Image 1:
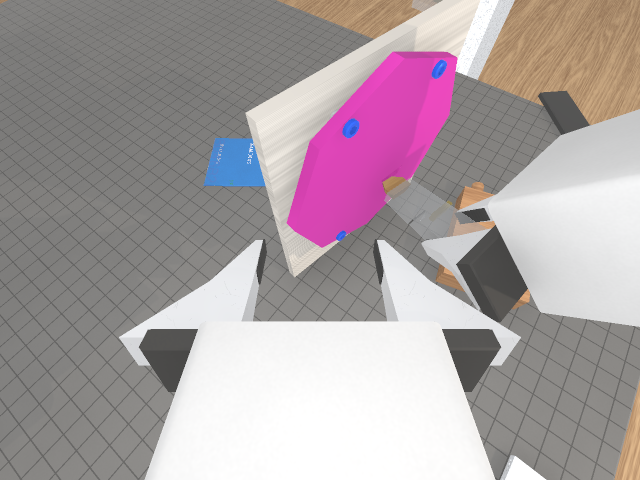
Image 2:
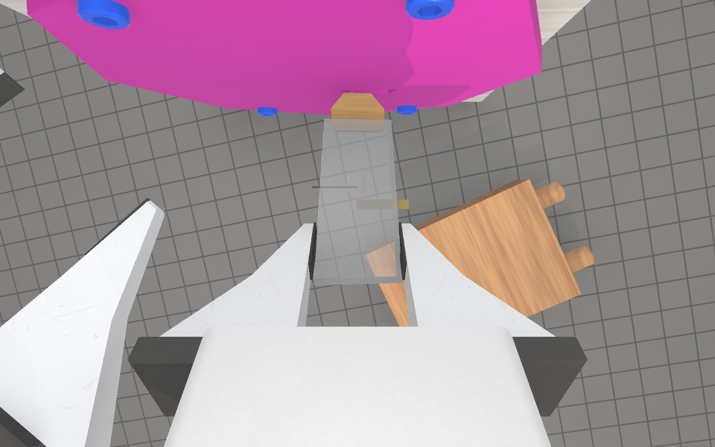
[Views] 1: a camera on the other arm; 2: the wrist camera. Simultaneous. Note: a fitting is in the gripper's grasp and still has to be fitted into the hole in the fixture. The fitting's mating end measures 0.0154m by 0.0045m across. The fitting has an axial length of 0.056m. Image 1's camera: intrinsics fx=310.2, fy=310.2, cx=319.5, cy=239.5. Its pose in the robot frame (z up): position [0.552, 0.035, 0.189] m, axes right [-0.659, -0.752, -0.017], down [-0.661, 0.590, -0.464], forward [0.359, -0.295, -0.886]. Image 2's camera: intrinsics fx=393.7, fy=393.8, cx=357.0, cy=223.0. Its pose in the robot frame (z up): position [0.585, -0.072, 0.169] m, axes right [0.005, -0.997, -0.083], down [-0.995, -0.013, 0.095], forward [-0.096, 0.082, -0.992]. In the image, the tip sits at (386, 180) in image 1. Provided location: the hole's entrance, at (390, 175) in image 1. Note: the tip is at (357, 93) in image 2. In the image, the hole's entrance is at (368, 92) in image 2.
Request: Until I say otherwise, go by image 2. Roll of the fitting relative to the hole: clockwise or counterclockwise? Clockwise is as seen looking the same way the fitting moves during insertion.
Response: Clockwise

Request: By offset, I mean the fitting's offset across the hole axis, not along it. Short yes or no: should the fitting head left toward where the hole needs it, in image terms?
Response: No

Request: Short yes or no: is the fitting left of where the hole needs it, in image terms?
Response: Yes

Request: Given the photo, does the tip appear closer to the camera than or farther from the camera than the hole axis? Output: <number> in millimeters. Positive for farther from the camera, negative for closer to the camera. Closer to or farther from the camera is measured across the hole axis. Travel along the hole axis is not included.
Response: 1.6

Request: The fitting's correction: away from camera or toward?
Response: Toward the camera.

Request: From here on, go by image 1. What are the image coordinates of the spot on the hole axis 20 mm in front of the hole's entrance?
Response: (418, 197)

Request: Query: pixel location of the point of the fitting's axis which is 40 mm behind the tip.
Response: (444, 227)

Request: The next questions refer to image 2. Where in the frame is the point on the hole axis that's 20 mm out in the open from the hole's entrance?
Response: (367, 162)

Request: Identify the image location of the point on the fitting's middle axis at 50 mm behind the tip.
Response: (357, 262)

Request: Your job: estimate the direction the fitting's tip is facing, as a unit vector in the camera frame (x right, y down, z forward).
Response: [0.00, -1.00, -0.10]

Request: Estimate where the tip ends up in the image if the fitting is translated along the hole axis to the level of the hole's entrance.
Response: (357, 93)

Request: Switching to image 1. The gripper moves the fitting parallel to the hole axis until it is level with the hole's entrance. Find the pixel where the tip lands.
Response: (386, 180)
